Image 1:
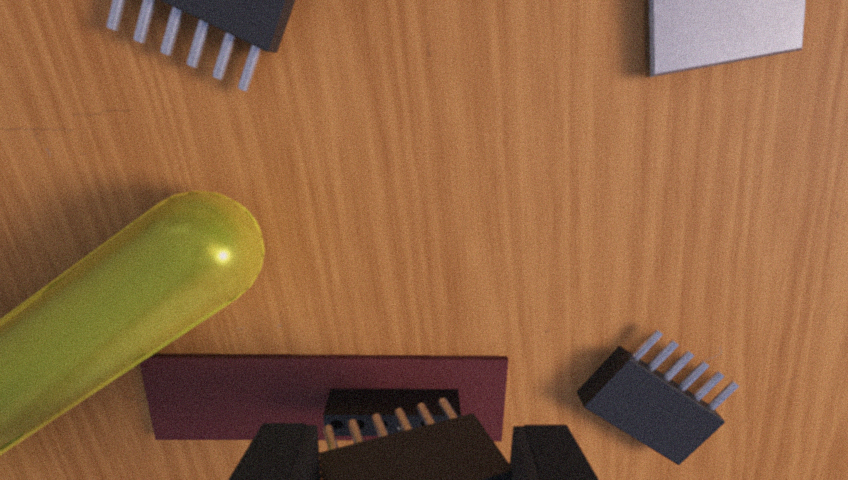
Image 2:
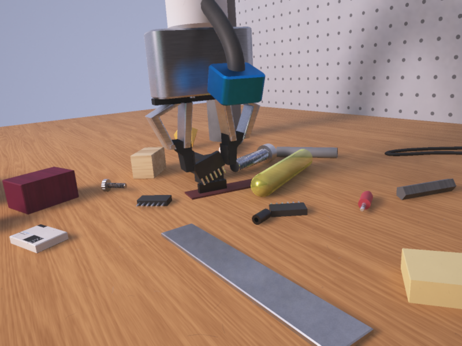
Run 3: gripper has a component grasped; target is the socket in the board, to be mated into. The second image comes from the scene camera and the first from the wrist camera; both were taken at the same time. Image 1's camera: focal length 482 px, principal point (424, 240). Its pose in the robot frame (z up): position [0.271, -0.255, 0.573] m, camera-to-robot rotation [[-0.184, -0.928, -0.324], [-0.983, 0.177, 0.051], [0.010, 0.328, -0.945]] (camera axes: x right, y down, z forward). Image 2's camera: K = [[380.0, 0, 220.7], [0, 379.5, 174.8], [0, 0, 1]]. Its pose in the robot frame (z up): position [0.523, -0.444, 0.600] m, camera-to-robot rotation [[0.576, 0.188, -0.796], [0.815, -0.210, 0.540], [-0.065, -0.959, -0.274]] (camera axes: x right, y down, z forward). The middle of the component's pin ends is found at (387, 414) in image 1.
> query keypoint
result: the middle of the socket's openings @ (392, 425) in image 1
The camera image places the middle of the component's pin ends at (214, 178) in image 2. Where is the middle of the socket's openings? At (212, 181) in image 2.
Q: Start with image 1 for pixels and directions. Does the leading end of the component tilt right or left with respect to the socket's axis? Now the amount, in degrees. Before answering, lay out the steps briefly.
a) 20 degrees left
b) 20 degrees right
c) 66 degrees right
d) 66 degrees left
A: Leading end at (387, 414)
10 mm back along its center line: (402, 447)
If it were straight, that would be at (384, 449)
The difference has a component of 18.0 px right
At about 5.15 px/mm, that's 18.0 / 5.15 = 3.5 mm
Its back end leans asin(3.5 / 10) = 20° that way, so its leading end points left
So: a
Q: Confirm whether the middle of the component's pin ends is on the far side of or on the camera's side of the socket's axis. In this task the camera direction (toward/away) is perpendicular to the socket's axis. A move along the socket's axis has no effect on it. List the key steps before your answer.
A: Image 1: leading end at (387, 414), socket at (392, 425)
Image 2: leading end at (214, 178), socket at (212, 181)
Let g be the gap along the axis, d the offset away from image 1's camera, and s the offset to the right in image 1
s ≈ -1.3 mm
In image 1 it looks -2.1 mm out along the axis: 0.65 g + 0.76 d + 0.01 s = -2.1
In image 2 it looks 2.9 mm out along the axis: 0.96 g + 0.28 d - 0.08 s = 2.9
Solving: g = 4.9 mm, d = -7.0 mm
So: Camera's side
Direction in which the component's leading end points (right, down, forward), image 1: [-0.36, -0.32, 0.88]
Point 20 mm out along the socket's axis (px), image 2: (210, 163)
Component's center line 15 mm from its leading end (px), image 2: (209, 166)
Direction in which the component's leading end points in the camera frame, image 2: [0.38, 0.84, 0.38]
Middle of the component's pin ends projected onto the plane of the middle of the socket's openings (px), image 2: (215, 183)
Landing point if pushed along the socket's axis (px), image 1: (388, 399)
